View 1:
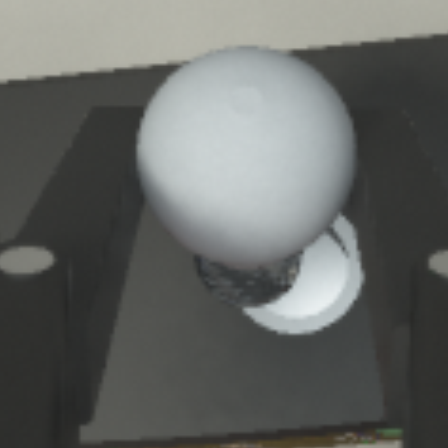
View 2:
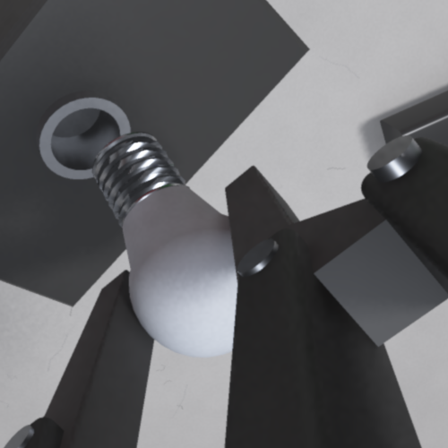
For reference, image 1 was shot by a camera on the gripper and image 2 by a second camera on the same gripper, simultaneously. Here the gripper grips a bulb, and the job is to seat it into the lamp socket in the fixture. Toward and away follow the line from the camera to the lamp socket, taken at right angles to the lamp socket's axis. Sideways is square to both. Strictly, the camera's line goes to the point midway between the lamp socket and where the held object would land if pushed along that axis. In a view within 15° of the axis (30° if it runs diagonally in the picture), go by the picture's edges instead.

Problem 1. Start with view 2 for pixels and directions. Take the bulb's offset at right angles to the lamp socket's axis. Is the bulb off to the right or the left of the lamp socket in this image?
The right
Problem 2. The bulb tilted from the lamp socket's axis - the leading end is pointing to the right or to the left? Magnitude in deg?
0°
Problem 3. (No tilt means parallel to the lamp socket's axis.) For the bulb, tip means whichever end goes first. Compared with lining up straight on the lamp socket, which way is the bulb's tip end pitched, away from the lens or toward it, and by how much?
Toward the lens, 17°
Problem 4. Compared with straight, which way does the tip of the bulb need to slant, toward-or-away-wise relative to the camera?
Away from the camera
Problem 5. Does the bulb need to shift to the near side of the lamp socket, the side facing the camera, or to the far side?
far
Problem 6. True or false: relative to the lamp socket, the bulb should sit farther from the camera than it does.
True
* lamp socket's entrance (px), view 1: (295, 265)
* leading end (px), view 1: (248, 259)
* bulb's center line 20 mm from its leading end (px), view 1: (247, 192)
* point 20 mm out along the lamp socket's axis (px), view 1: (286, 248)
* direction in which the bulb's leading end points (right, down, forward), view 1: [0.01, 0.54, 0.84]
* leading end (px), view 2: (124, 157)
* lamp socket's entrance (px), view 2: (86, 140)
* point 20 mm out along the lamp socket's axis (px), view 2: (116, 195)
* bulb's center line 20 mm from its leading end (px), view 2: (175, 239)
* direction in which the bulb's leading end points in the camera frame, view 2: [-0.46, -0.73, 0.51]
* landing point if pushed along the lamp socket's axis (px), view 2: (101, 120)
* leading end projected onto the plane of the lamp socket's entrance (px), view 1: (258, 270)
